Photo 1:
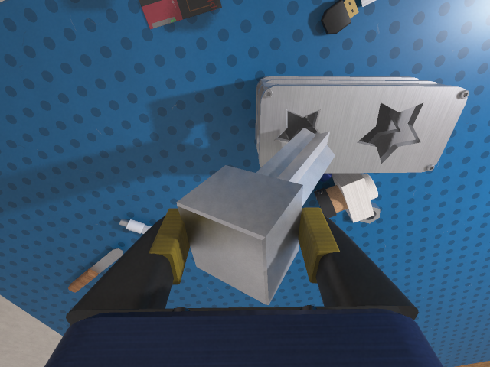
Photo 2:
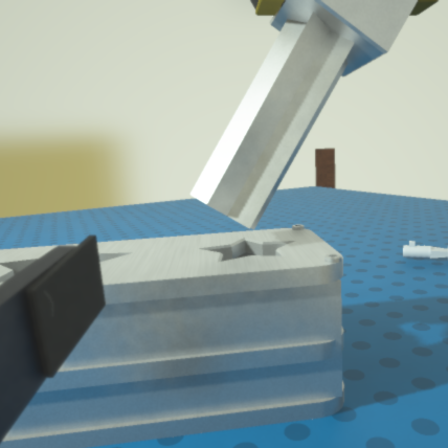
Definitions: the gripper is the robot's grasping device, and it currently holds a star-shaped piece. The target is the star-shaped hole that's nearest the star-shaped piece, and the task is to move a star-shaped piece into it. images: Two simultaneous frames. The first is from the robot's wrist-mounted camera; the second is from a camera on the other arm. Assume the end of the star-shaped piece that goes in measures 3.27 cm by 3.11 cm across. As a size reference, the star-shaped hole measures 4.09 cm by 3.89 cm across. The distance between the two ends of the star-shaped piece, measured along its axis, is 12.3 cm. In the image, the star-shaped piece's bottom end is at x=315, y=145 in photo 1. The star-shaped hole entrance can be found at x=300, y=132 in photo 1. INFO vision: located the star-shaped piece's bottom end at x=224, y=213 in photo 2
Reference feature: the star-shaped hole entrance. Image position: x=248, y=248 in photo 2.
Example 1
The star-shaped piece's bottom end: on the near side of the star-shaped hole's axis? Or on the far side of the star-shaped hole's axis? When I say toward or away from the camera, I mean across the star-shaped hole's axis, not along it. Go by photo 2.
Far side
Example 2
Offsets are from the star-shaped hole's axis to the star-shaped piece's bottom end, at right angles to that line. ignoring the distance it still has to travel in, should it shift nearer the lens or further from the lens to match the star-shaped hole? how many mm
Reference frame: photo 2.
nearer the lens, 5.7 mm
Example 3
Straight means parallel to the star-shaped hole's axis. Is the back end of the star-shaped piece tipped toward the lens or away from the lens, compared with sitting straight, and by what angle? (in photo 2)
Away from the lens, 7°
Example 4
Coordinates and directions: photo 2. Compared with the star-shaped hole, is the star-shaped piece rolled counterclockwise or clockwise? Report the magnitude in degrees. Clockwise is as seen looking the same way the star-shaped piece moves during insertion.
Counterclockwise, 4°
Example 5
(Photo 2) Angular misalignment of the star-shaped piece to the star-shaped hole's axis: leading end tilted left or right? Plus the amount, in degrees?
Left, 33°
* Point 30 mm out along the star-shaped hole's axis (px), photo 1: x=309, y=145
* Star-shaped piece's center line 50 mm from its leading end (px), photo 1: x=289, y=176
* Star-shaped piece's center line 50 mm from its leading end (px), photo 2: x=281, y=112
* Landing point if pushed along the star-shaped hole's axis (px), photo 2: x=227, y=246
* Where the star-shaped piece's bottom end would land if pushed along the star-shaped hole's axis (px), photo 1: x=310, y=139
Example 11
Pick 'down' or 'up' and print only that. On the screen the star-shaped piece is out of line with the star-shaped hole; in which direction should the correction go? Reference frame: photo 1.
up
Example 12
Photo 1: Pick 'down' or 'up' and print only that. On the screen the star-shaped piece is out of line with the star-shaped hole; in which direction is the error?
down
